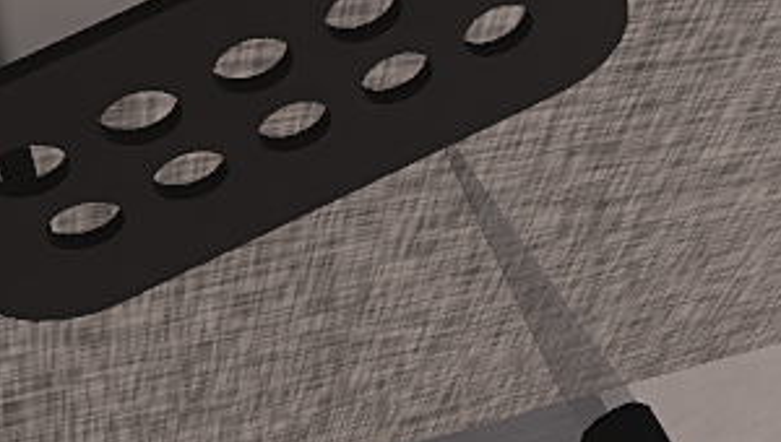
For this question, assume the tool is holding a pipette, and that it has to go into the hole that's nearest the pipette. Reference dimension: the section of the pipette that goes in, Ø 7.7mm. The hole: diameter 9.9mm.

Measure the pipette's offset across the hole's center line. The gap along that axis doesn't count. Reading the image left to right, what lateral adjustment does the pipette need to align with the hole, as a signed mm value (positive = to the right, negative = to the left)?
-2 mm

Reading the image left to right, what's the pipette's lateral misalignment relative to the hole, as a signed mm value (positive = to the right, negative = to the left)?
+2 mm

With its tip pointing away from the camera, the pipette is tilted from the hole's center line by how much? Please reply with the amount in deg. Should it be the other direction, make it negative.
-5.7

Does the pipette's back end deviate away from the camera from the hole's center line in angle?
yes

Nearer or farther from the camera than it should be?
farther

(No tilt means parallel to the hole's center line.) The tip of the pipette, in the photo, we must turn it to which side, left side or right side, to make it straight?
right

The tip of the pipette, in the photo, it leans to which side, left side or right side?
left
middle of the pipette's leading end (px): (448, 146)
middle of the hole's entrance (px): (397, 79)
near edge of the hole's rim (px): (388, 58)
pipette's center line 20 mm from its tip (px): (521, 270)
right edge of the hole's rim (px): (431, 63)
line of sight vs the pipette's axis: 62.6 deg

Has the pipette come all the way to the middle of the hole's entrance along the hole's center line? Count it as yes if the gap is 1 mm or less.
no
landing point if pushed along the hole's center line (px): (416, 80)
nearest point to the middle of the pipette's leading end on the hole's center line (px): (429, 146)
